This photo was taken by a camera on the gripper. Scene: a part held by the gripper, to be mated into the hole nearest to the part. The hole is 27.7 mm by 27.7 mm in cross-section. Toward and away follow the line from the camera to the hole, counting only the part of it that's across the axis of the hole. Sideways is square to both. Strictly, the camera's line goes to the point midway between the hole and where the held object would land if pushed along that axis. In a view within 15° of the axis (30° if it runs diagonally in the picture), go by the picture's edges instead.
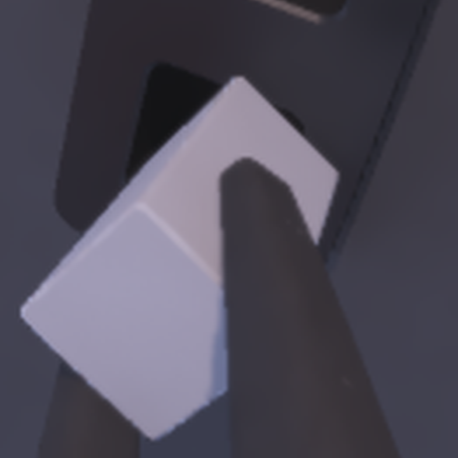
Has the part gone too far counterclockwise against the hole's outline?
No
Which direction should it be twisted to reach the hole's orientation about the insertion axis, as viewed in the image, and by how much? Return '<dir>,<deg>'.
counterclockwise,26
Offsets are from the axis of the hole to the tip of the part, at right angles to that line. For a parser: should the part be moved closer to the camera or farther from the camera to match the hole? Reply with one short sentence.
It should be moved farther from the camera.
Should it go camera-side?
No.
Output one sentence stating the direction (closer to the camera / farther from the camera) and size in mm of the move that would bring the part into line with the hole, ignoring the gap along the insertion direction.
Move it 4 mm farther from the camera.
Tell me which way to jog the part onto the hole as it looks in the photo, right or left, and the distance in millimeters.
Left, 6 millimeters
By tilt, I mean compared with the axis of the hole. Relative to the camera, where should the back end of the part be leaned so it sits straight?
Away from the camera
